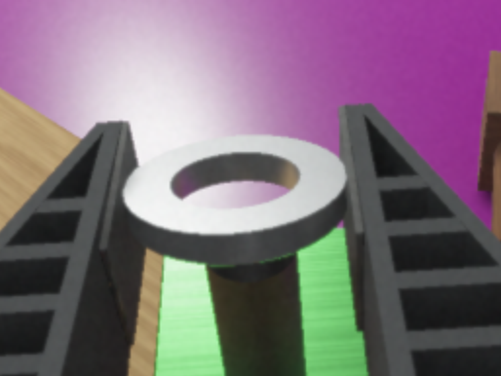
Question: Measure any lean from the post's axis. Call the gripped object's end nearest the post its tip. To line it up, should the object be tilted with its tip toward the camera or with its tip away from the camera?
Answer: Tilt it 14.8° with its tip away from the camera.
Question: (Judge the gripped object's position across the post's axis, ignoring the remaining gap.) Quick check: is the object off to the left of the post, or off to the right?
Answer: It's off to the left.
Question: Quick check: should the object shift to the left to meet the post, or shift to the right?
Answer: It should shift to the right.
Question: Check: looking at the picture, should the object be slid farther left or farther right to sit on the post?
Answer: Farther right
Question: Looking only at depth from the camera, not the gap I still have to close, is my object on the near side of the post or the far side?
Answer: It's on the near side.
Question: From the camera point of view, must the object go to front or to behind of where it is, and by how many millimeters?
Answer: To behind, 5 mm
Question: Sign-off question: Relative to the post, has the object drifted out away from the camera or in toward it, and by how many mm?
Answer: In toward the camera, 5 mm
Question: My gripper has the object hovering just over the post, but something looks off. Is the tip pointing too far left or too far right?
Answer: Too far left.
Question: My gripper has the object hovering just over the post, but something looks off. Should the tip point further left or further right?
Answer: Further right.
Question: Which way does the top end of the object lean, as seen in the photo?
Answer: Right
